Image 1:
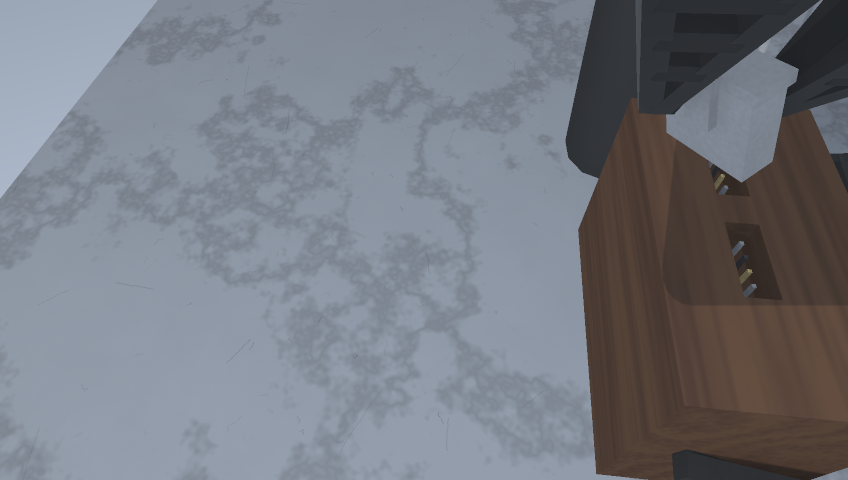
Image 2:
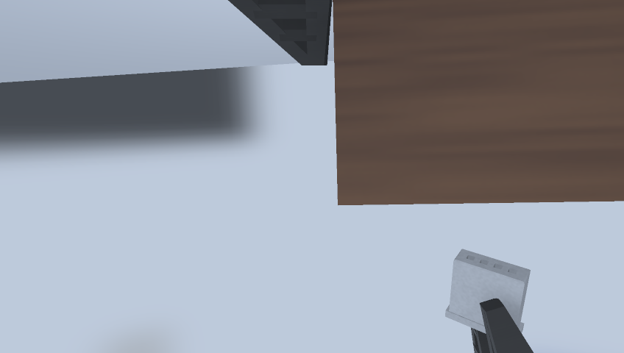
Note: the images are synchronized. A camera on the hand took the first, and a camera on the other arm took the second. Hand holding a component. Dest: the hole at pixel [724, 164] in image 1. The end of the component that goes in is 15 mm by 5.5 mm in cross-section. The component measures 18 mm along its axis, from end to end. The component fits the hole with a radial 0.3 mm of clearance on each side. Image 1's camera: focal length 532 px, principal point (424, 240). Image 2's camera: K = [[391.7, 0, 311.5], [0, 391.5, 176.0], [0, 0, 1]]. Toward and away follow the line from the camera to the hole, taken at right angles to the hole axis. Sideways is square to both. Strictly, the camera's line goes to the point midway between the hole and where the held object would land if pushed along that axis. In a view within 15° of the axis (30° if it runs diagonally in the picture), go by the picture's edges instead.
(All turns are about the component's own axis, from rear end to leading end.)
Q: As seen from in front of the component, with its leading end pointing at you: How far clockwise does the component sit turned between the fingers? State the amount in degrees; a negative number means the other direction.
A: 30.3
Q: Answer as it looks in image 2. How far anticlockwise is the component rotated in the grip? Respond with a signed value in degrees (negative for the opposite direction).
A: -30.3
